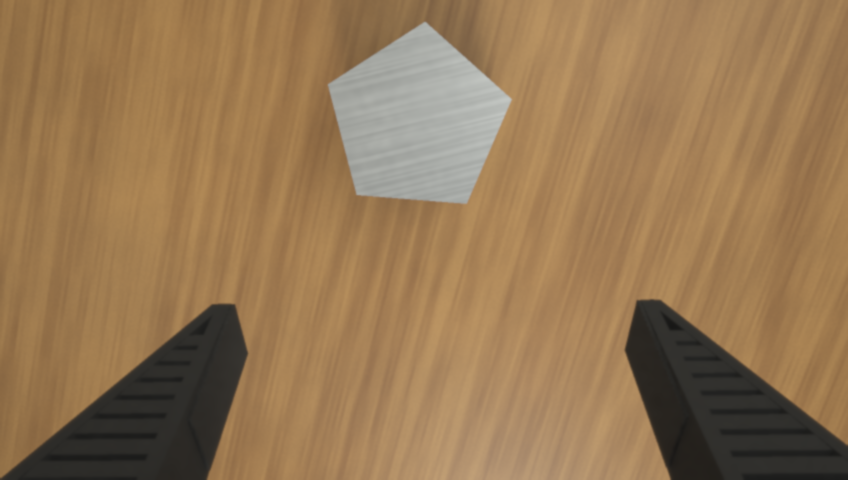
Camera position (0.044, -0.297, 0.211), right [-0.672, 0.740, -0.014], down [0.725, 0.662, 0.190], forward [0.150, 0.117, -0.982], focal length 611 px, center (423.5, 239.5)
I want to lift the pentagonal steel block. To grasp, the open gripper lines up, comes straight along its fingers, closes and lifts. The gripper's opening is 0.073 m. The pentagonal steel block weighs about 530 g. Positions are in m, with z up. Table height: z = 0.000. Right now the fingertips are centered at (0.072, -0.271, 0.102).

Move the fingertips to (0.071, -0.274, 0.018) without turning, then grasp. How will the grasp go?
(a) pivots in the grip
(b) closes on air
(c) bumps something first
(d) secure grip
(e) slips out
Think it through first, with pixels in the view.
Open fingertips: (315, 233) and (542, 230)
Their height above the table: 0.018 m
Way in: clear.
Between the pads: nothing. They close 0.007 m to the side of it.
Answer: b

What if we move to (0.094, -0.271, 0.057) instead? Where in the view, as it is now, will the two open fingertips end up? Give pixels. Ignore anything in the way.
(240, 333) and (514, 330)

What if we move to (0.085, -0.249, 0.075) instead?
(313, 389) and (618, 386)

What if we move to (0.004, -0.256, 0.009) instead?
(495, 118) and (722, 114)

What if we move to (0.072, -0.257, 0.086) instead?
(311, 345) and (650, 342)

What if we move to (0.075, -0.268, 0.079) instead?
(270, 313) and (592, 310)
